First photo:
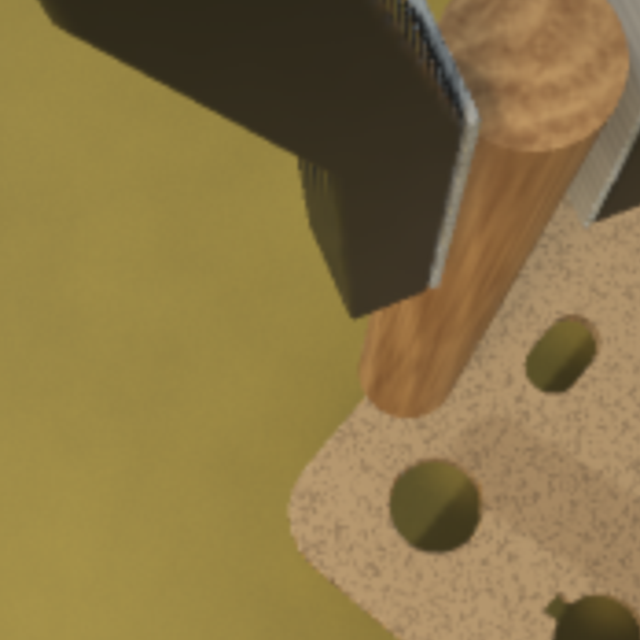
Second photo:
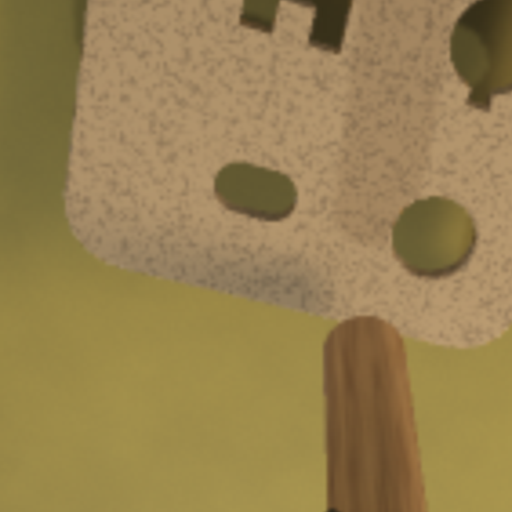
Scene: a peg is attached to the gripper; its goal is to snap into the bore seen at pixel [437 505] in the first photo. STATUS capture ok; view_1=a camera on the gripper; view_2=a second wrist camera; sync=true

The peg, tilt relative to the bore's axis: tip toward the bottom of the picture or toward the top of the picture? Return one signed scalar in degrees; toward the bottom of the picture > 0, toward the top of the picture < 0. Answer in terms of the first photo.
0
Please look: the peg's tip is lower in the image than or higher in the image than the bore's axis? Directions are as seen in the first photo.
Higher
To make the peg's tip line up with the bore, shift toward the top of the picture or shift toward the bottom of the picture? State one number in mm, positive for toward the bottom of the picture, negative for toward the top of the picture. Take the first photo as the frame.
16.2
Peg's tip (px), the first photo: (407, 370)
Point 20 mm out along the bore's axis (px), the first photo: (455, 483)
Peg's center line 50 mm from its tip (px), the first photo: (459, 237)
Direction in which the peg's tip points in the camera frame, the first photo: [-0.02, 0.10, 0.99]
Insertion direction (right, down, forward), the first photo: [-0.02, 0.10, 0.99]
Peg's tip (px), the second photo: (364, 353)
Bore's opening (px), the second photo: (433, 238)
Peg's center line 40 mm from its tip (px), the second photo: (376, 498)
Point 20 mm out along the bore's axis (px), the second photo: (445, 294)
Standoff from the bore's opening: 16.1 mm
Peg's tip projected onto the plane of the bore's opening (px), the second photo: (360, 306)
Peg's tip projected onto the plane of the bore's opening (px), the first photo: (396, 397)
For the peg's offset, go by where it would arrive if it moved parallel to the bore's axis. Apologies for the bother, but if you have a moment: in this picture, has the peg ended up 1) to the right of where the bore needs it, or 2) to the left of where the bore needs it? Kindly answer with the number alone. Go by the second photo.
2
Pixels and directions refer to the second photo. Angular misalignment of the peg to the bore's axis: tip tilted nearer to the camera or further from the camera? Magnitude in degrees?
0°
